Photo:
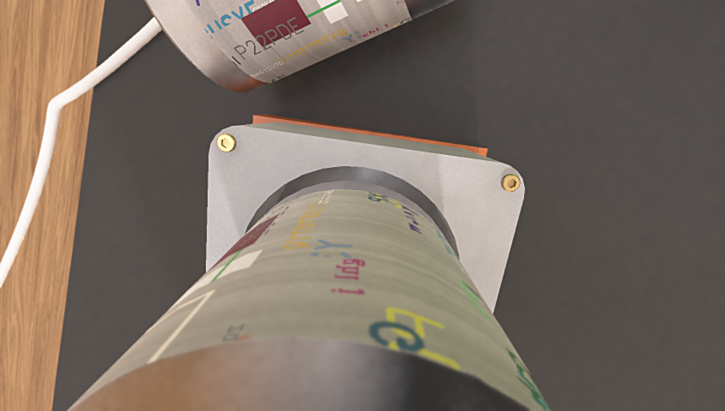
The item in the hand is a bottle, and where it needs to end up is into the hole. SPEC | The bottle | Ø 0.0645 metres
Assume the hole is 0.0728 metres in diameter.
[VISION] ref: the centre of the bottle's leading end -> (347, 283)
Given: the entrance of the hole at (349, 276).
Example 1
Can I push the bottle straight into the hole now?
Yes. It's lined up and straight, so push it straight in.
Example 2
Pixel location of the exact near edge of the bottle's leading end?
(358, 187)
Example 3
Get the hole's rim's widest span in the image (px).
221 px
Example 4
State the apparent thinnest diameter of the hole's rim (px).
202 px
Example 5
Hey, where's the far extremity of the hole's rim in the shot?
(338, 368)
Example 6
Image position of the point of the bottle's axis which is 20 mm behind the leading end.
(343, 321)
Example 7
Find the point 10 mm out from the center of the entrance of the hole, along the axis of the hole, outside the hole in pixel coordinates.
(347, 291)
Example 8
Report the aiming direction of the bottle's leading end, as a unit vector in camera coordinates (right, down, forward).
[0.01, -0.26, 0.97]
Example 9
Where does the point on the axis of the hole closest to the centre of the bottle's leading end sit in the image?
(347, 287)
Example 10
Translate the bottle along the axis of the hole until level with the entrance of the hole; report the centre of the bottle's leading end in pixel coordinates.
(349, 271)
